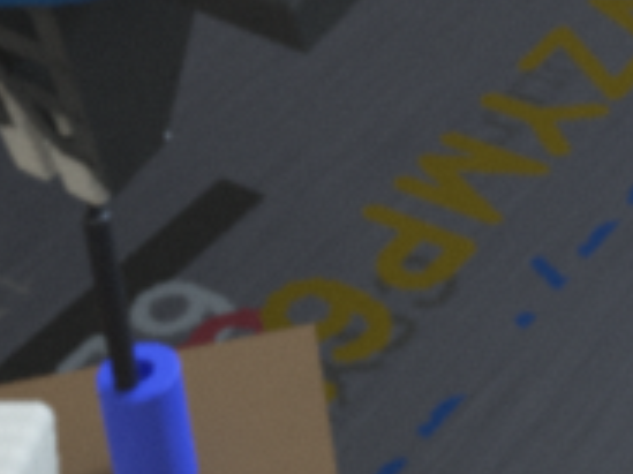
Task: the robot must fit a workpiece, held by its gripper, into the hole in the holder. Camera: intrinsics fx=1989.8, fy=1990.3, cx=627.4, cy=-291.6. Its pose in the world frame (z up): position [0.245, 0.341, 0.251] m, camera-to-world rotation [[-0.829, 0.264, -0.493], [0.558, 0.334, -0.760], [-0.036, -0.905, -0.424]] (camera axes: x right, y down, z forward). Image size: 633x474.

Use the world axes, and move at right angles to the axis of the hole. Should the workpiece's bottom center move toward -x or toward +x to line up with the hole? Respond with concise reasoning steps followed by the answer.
Move to the right ≈ 1.4 mm, along [-0.97, 0.24, 0.00]
Move away from the viewer ≈ 2.2 mm, along [-0.24, -0.97, 0.00]
x: 1.4 × -0.97 + 2.2 × -0.24 = -1.9 mm
Final answer: -x
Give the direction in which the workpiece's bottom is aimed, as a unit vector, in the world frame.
[0.00, 0.00, -1.00]
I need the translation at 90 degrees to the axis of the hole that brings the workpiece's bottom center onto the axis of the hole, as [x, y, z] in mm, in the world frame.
[-1.9, -1.8, 0.0]
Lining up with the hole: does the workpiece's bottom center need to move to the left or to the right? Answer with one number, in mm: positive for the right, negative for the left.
1.4
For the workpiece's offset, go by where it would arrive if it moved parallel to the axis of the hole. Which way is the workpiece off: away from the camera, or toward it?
toward
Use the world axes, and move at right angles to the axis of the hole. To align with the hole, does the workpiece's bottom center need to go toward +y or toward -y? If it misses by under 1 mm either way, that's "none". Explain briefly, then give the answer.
Move to the right ≈ 1.4 mm, along [-0.97, 0.24, 0.00]
Move away from the viewer ≈ 2.2 mm, along [-0.24, -0.97, 0.00]
y: 1.4 × 0.24 + 2.2 × -0.97 = -1.8 mm
Final answer: -y
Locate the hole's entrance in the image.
(137, 370)
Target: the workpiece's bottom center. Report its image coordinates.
(127, 385)
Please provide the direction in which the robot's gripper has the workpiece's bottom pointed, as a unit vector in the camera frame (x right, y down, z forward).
[0.04, 0.91, 0.42]
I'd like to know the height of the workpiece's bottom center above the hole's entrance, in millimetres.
0.1 mm
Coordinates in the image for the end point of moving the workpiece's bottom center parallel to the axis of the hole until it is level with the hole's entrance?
(127, 386)
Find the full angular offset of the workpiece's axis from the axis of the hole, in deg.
0°
